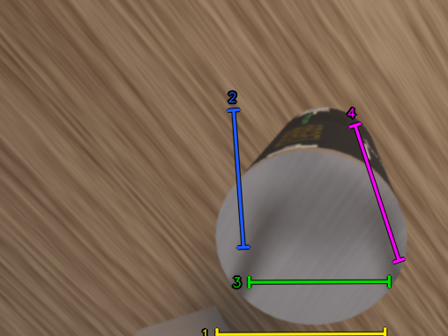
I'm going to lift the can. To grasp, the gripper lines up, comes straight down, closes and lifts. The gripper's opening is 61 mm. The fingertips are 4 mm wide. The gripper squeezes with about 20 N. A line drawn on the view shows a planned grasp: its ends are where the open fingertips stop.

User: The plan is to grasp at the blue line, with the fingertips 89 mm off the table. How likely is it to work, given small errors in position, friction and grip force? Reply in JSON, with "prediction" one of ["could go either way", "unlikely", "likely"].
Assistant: {"prediction": "unlikely"}
